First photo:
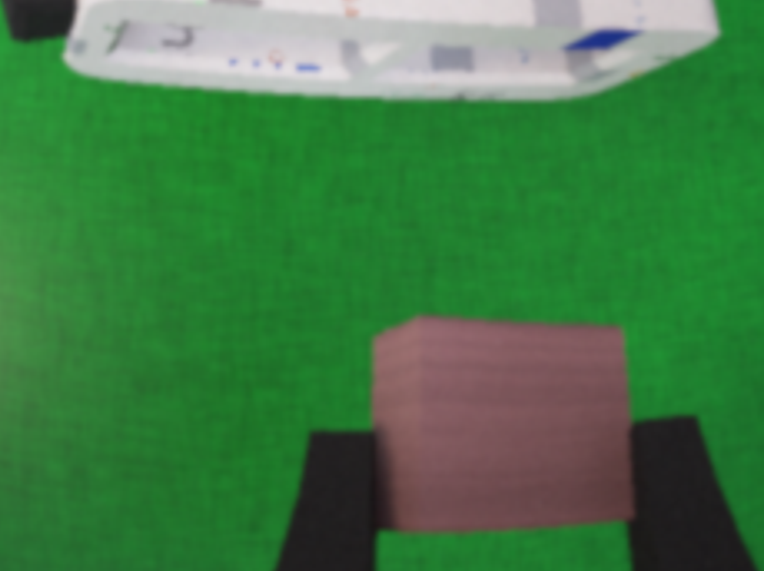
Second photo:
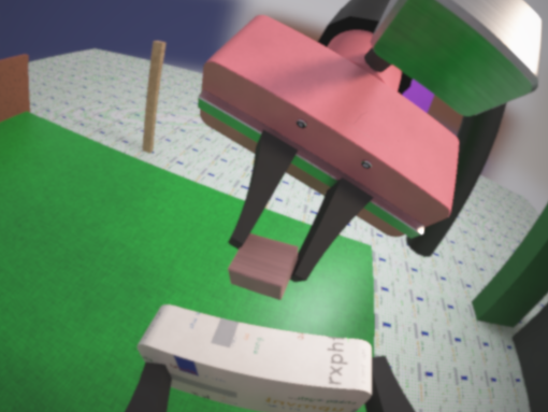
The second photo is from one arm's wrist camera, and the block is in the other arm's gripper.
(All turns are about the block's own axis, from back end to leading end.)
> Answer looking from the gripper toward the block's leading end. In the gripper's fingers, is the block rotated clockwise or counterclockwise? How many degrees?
Clockwise, 25°
